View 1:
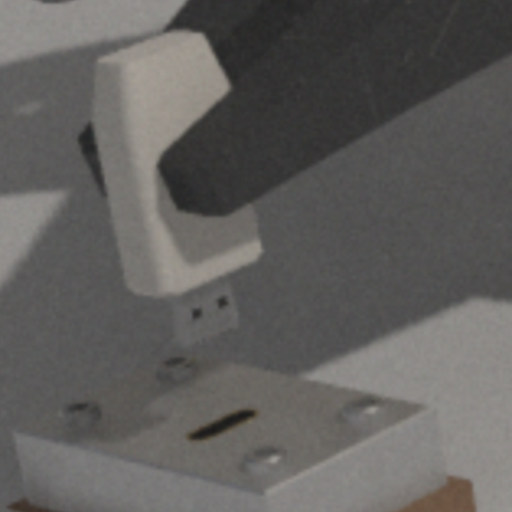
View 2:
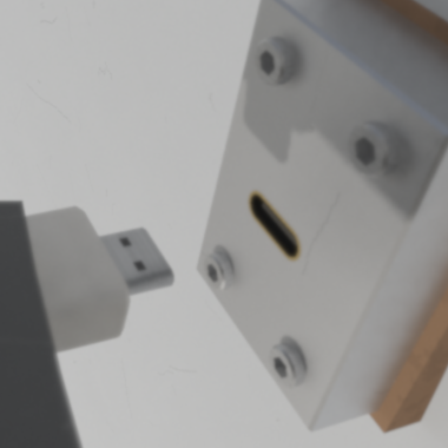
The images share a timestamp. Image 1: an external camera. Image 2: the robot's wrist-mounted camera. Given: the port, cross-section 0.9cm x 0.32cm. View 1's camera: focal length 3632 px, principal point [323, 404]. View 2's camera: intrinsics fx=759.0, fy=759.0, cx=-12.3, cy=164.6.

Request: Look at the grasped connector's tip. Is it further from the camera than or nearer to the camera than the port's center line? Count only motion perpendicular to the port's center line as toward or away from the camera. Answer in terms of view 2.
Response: further

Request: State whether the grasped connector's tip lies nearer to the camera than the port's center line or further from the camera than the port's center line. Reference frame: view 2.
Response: further

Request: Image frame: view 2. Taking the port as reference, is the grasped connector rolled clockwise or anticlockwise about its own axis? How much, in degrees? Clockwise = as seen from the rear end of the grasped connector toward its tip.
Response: 1° clockwise

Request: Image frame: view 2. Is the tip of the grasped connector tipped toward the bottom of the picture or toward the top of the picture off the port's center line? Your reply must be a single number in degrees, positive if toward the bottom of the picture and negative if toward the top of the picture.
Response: 1

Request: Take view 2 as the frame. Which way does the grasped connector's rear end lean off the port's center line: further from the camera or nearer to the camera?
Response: nearer

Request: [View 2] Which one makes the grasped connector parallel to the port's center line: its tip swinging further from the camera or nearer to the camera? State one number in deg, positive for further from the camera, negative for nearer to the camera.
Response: -2

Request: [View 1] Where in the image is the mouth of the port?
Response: [222, 425]

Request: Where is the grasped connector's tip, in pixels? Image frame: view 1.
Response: [208, 335]

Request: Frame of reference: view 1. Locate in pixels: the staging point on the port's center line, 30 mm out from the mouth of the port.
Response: [176, 165]

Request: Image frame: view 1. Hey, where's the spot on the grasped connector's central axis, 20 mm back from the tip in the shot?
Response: [172, 157]

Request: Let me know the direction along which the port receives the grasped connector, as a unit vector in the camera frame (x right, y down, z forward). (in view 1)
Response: [0.16, 0.92, 0.35]

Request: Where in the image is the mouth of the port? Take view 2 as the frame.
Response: [273, 224]

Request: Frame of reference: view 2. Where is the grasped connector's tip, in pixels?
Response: [157, 255]

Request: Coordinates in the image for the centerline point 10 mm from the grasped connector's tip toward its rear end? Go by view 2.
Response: [74, 274]

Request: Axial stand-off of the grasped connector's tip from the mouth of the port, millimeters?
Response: 12.1 mm

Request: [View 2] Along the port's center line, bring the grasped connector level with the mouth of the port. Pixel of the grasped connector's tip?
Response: [252, 231]

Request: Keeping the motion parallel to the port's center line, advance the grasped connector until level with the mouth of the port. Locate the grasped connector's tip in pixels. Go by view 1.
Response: [226, 439]

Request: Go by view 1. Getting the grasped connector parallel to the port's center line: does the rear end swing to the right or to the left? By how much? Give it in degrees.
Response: 1° right
